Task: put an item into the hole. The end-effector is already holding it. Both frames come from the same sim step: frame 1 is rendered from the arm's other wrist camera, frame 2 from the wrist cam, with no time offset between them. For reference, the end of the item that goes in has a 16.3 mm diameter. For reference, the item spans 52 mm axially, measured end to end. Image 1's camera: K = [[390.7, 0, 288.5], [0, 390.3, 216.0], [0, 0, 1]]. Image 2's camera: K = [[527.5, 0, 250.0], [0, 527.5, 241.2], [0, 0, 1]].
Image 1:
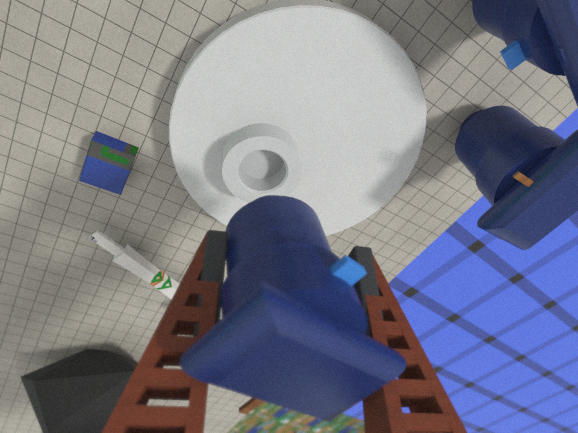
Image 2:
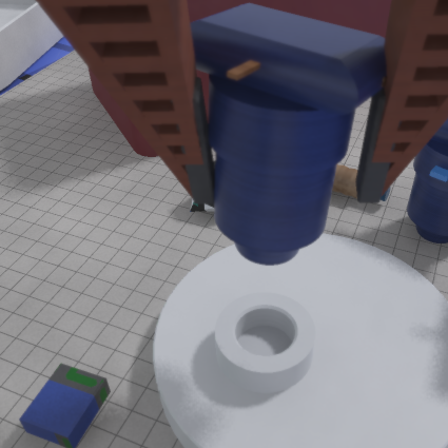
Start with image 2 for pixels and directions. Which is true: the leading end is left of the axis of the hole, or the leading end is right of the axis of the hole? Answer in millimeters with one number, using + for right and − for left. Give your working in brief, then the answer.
Leading end at x=267, y=244, hole at x=265, y=329
Gap along the axis ≈ 29.4 mm
Pushed straight in, it lands at x=265, y=320
Its miss has a component of 0.4 px left
Scale that way ≈ 3.53 px/mm
Offset = 0.4 / 3.53 = 0.1 mm
So: -0.1
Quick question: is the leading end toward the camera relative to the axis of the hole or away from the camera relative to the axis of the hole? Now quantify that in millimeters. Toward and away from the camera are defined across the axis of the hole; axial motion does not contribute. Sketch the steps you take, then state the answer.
Image 2: leading end at x=267, y=244, hole at x=265, y=329
Image 1: leading end at x=269, y=217, hole at x=262, y=172
Let g be the gap along the axis, d the offset away from image 2's camera, and s the offset to the right in image 2
s ≈ -0.1 mm
In image 2 it looks 20.8 mm out along the axis: 0.62 g + 0.78 d = 20.8
In image 1 it looks 13.1 mm out along the axis: 0.54 g - 0.82 d + 0.21 s = 13.1
Solving: g = 29.4 mm, d = 3.3 mm
So: away, 3.3 mm
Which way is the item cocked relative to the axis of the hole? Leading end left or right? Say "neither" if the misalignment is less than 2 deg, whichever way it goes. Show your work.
Leading end at x=267, y=244
50 mm back along its center line: x=288, y=40
If it were straight, that would be at x=272, y=45
The difference has a component of 15.9 px right
At about 5.37 px/mm, that's 15.9 / 5.37 = 3.0 mm
Its rear end leans asin(3.0 / 50) = 3° that way, so its leading end points left
So: left
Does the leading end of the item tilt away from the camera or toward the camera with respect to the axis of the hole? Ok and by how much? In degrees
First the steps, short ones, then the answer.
If it were straight, the item would be seen about 47° from end-on
It's seen about 51° from end-on
Its rear end leans 51 - 47 = 4° away from the camera, so its leading end points toward the camera
So: toward, 4 deg
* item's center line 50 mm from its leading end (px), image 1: x=304, y=372
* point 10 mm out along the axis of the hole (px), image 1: x=264, y=188
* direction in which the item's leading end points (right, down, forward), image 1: [-0.17, -0.59, 0.79]
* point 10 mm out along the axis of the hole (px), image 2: x=265, y=306
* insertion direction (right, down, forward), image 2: [0.00, 0.74, 0.67]
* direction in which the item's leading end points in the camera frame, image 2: [-0.06, 0.78, 0.63]
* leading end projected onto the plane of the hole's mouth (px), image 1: x=263, y=164
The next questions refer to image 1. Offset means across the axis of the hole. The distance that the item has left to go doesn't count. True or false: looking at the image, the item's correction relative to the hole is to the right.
False
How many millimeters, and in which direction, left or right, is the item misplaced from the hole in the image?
0.7 mm, right
